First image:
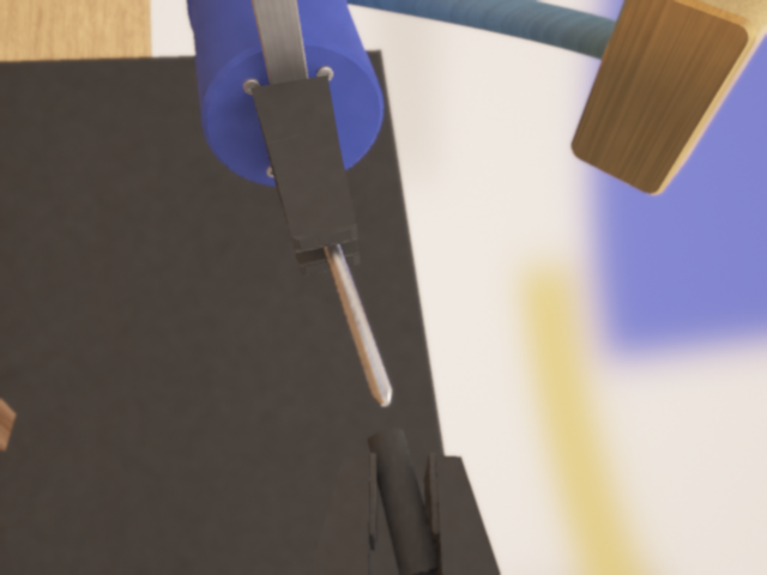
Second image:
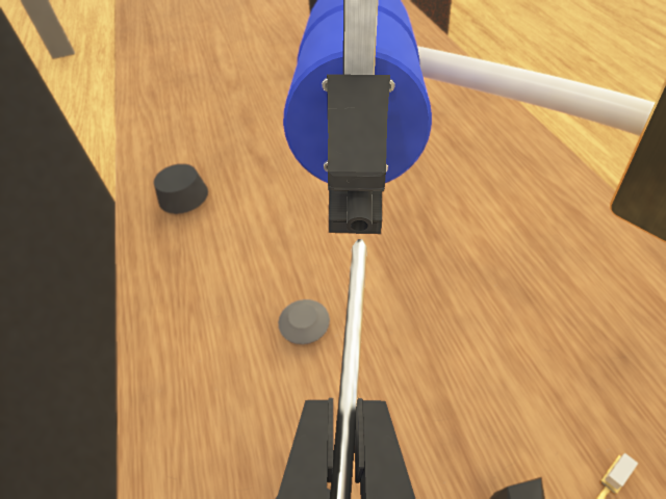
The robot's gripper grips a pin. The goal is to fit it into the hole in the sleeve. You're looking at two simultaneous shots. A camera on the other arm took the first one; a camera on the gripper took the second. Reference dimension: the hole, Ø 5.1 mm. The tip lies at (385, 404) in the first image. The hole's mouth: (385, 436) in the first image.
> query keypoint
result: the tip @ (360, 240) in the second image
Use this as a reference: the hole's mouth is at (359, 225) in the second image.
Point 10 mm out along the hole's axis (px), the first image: (374, 393)
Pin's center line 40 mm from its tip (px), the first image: (339, 269)
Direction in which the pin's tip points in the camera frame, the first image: [0.30, 0.75, -0.60]
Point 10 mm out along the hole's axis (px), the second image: (359, 252)
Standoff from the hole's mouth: 7.0 mm
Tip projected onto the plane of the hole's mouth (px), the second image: (360, 222)
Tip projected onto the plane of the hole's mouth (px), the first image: (393, 434)

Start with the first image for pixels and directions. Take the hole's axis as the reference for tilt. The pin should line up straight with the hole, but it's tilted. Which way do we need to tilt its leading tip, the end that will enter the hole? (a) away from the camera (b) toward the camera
a

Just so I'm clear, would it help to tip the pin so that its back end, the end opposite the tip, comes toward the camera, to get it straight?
Yes

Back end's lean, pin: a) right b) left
b

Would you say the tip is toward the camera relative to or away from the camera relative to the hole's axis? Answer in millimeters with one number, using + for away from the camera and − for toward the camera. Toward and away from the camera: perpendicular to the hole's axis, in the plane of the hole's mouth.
-0.1

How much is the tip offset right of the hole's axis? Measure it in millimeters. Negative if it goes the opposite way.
1.8

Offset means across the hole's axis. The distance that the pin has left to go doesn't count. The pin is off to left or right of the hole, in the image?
Right

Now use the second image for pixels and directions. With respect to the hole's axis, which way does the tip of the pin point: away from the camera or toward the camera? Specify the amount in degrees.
Toward, 3 deg

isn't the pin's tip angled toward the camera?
yes
